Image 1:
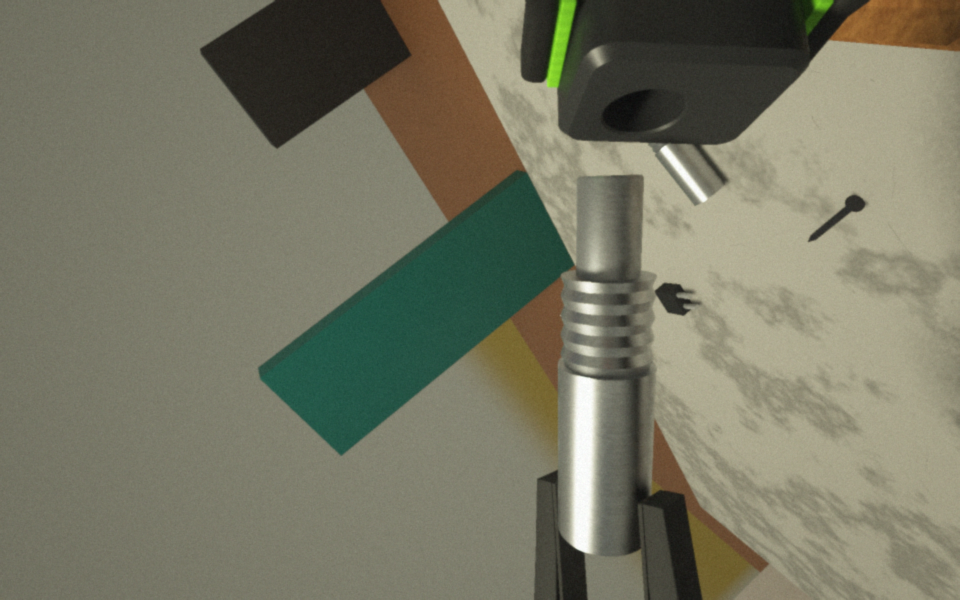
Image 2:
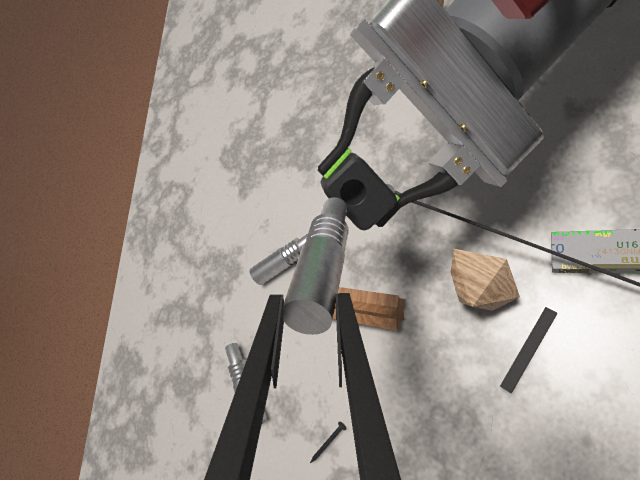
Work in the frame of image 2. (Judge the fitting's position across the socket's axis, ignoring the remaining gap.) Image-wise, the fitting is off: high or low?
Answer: Low

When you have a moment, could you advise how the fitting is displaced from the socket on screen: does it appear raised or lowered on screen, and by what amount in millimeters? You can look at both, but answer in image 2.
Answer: Lowered, 6.6 mm

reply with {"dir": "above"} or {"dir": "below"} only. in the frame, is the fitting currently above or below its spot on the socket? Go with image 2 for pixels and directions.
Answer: {"dir": "below"}

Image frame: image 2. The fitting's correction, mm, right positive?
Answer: 11.3 mm

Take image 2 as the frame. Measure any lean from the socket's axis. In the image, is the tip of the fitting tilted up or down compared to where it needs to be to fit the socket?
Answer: up

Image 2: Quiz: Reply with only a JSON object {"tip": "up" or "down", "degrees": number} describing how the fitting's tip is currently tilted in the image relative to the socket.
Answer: {"tip": "up", "degrees": 19}

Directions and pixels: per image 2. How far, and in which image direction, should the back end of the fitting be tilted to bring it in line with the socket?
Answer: 15° to the right

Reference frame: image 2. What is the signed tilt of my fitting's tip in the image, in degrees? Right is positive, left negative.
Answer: 15°
